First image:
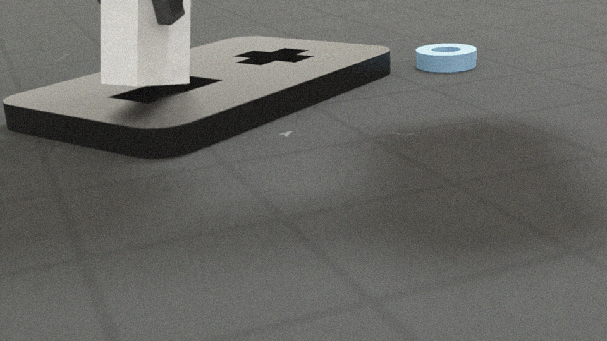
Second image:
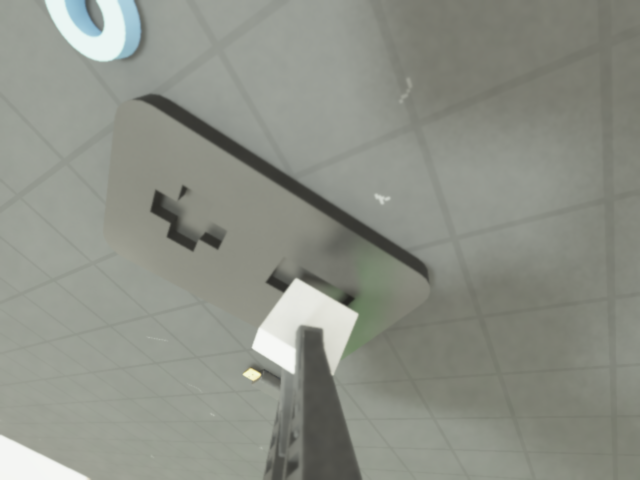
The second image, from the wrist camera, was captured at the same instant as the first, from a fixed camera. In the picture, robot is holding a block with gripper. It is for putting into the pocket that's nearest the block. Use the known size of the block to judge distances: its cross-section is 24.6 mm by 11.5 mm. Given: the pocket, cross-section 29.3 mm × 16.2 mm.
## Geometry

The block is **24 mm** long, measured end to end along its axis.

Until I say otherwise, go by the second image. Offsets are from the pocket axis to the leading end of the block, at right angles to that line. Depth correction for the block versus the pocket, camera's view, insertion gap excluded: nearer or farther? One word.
nearer
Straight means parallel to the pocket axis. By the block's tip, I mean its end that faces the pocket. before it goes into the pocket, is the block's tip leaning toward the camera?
no
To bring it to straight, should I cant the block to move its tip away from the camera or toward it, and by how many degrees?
Tip toward the camera, 2°
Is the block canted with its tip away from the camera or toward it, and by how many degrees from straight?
Tip away from the camera, 2°
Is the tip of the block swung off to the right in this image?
Yes.
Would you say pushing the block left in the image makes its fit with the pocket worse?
No
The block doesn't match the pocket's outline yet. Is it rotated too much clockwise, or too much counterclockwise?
It's rotated too much counterclockwise.
